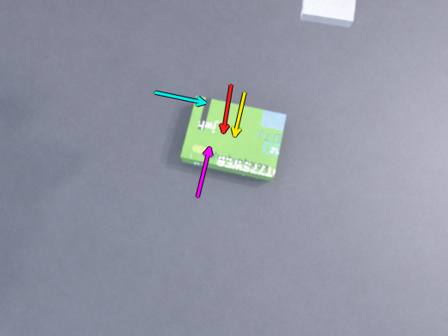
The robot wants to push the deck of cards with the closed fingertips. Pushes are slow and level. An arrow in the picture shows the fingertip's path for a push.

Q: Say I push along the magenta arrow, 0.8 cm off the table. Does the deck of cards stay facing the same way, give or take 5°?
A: No
